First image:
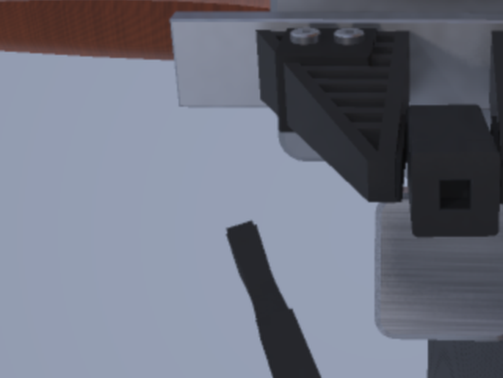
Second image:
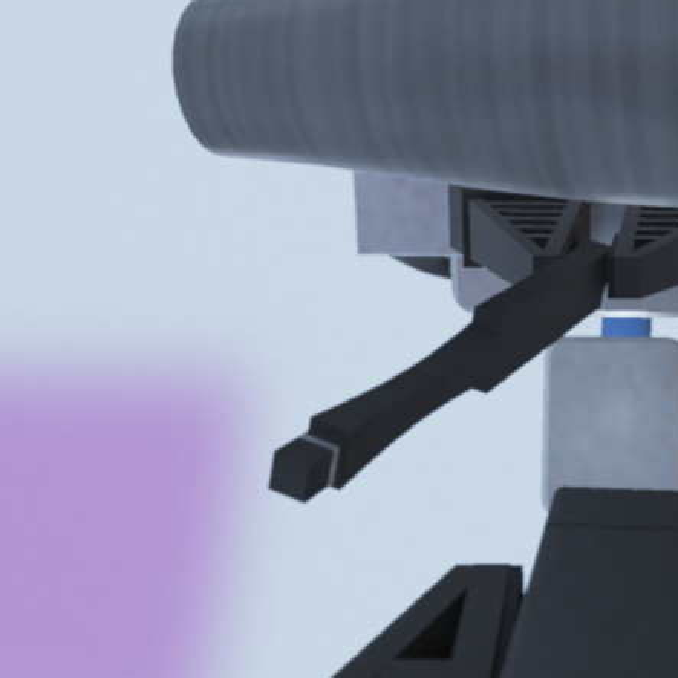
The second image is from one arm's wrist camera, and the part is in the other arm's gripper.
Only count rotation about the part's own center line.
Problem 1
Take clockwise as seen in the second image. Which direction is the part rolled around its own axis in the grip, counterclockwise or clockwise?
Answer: Clockwise
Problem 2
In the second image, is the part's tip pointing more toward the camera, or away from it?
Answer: Toward
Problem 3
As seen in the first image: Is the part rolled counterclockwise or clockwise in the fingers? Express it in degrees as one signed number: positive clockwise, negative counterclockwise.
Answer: -14
